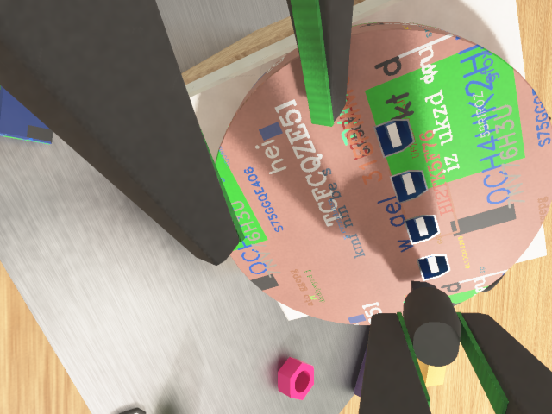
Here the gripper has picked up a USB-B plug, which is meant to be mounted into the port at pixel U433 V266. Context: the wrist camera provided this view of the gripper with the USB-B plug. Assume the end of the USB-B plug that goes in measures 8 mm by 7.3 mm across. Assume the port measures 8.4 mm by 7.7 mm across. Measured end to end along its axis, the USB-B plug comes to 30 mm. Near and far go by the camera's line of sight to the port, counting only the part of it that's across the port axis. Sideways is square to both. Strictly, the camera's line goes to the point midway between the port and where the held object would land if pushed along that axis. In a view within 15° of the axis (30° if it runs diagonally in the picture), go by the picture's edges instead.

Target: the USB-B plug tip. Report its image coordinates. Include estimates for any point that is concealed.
(422, 293)

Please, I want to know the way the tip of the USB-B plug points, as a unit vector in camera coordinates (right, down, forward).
[0.25, -0.22, 0.94]

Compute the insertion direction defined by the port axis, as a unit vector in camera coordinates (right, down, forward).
[0.08, -0.53, 0.85]

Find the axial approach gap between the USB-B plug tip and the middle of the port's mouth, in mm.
5

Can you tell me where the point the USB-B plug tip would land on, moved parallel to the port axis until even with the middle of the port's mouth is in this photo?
(419, 283)

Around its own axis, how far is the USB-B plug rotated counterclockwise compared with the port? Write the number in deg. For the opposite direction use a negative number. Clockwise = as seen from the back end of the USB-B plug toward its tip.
-20

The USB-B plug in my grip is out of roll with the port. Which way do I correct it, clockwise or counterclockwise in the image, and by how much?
Counterclockwise, by 20°.

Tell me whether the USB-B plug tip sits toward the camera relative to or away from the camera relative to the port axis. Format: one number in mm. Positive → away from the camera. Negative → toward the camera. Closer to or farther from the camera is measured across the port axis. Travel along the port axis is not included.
5

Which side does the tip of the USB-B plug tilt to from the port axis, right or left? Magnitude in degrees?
1° right

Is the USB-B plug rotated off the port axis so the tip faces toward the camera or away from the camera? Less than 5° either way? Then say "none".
away

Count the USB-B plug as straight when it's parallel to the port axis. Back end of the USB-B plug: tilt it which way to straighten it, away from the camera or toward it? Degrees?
Away from the camera, 21°

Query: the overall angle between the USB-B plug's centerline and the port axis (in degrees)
21
